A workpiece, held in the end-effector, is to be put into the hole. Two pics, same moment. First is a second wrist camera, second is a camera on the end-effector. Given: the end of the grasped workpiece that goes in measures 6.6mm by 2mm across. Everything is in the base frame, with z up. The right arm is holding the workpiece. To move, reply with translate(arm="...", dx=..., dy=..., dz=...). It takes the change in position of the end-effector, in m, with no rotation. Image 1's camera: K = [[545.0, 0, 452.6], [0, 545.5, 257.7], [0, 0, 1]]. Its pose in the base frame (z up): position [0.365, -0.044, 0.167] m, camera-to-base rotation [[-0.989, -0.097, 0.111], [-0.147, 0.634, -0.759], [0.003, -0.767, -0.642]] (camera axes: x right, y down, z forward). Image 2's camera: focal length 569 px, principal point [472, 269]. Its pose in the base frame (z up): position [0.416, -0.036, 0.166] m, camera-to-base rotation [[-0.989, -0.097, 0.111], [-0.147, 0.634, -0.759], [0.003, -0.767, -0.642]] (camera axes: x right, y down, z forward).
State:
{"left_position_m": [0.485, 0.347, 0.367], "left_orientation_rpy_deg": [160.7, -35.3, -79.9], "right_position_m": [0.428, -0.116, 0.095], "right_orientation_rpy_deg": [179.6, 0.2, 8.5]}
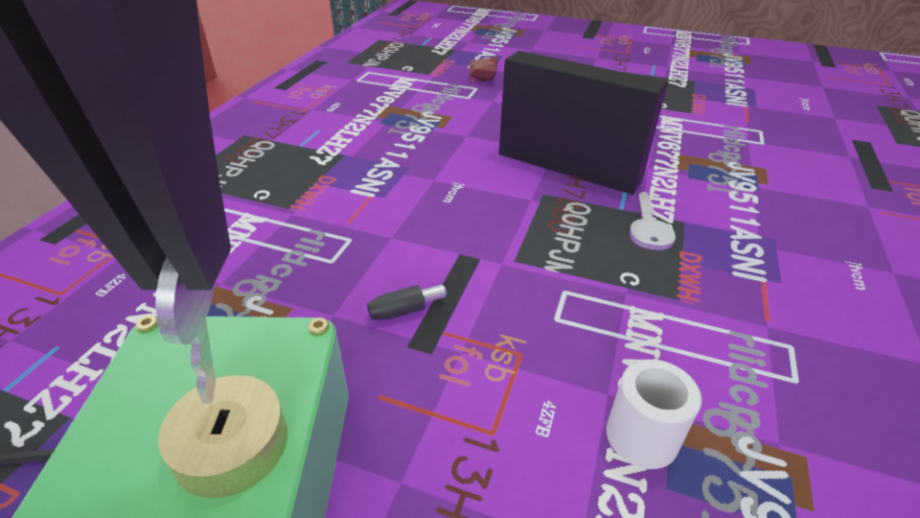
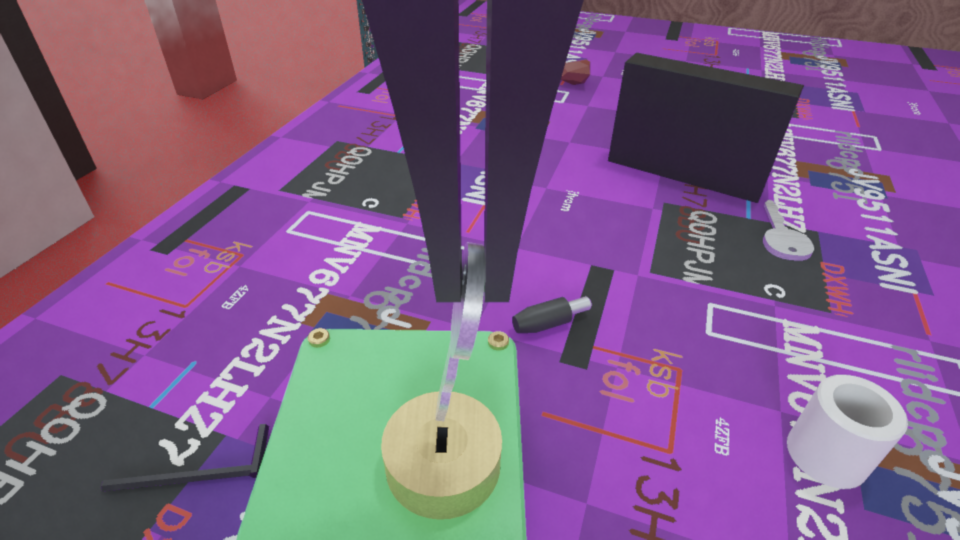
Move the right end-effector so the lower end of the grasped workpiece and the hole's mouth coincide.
translate(arm="right", dx=0.000, dy=-0.001, dz=-0.010)
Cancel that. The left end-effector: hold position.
translate(arm="left", dx=0.000, dy=0.000, dz=0.000)
